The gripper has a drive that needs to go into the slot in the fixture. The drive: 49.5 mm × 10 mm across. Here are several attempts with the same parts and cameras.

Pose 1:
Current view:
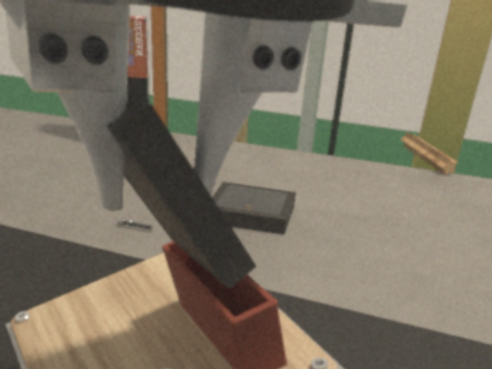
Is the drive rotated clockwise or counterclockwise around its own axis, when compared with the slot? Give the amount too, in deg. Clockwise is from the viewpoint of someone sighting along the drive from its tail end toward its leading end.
0°
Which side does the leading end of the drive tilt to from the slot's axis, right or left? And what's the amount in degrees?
19° right
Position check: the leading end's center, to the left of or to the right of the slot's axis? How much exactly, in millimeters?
0.2 mm right
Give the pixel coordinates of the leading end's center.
(210, 252)
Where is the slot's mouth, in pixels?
(213, 270)

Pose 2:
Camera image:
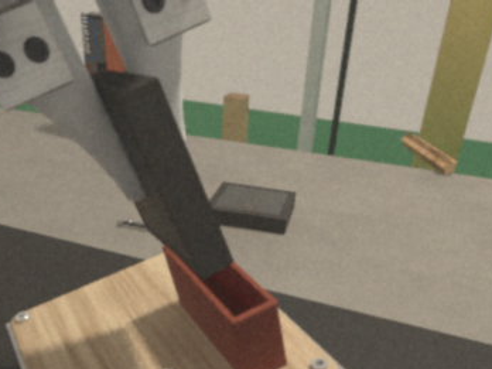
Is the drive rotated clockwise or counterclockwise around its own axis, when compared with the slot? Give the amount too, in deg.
0°
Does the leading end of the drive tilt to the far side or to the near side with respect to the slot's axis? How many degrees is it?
6° to the near side
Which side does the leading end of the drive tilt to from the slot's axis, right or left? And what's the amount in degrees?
9° right
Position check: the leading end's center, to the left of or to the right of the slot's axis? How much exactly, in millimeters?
6.2 mm left
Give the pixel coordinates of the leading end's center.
(186, 245)
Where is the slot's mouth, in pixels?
(213, 270)

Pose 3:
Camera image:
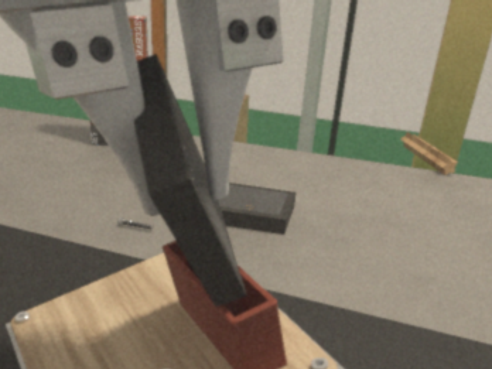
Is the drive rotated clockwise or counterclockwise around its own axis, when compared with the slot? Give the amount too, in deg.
19° clockwise
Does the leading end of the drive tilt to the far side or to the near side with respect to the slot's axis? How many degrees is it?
18° to the far side
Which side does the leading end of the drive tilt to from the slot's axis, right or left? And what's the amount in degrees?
9° right
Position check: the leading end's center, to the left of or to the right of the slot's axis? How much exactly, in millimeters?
2.5 mm right
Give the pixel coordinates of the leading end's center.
(214, 241)
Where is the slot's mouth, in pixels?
(213, 270)

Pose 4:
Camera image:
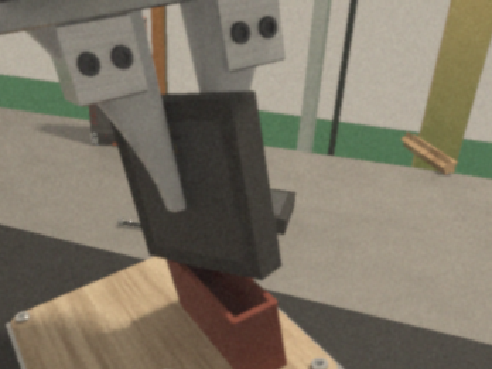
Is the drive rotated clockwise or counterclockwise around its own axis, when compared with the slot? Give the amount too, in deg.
23° counterclockwise
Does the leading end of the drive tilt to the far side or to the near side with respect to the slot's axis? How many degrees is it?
9° to the near side
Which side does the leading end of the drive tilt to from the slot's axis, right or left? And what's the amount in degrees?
1° left
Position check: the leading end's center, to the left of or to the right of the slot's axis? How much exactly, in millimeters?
0.1 mm right
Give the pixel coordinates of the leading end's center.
(211, 261)
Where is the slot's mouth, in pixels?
(213, 270)

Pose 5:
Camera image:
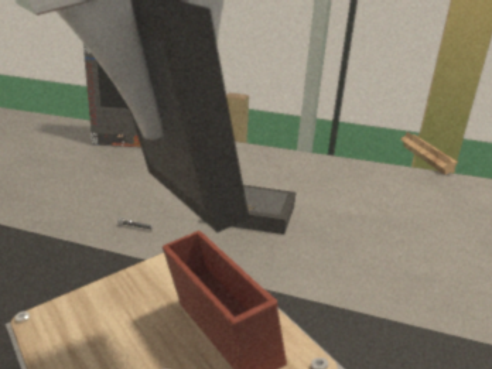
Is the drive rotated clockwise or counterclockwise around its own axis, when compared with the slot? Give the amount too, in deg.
0°
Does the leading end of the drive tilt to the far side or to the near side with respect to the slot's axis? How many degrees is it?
0°
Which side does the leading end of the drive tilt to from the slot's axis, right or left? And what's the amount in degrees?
0°
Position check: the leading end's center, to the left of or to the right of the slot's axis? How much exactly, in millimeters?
0.0 mm
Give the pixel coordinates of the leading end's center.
(194, 194)
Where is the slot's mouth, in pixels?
(213, 270)

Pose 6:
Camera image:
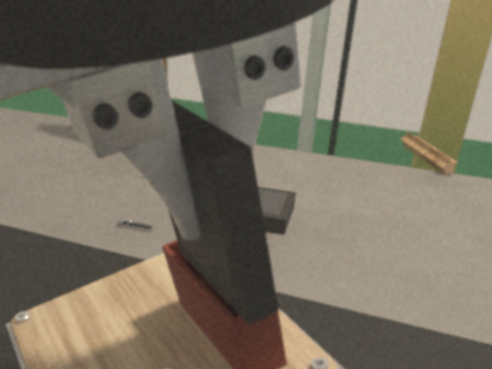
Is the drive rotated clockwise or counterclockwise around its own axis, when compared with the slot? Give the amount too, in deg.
0°
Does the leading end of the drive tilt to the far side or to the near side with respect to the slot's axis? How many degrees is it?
0°
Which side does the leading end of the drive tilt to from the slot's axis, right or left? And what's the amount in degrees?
0°
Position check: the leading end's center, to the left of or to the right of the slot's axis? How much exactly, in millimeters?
2.9 mm right
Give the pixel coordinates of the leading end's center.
(225, 280)
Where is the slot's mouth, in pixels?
(213, 270)

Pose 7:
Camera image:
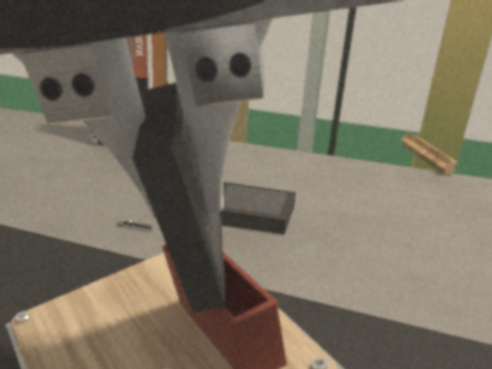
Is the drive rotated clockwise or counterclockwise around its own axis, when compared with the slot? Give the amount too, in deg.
26° clockwise
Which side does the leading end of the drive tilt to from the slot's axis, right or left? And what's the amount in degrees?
4° right
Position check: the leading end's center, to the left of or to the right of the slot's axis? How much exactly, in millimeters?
1.0 mm left
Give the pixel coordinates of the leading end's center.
(209, 263)
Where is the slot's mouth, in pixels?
(213, 270)

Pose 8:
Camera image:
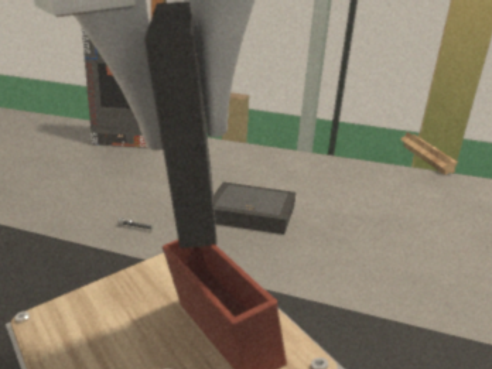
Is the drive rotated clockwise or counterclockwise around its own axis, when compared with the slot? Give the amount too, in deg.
24° clockwise
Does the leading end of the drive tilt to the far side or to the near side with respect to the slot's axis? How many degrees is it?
2° to the near side
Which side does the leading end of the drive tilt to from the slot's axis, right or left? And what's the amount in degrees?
6° left
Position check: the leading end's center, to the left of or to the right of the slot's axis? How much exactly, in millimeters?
0.0 mm
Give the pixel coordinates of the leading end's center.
(197, 206)
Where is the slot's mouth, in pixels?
(213, 270)
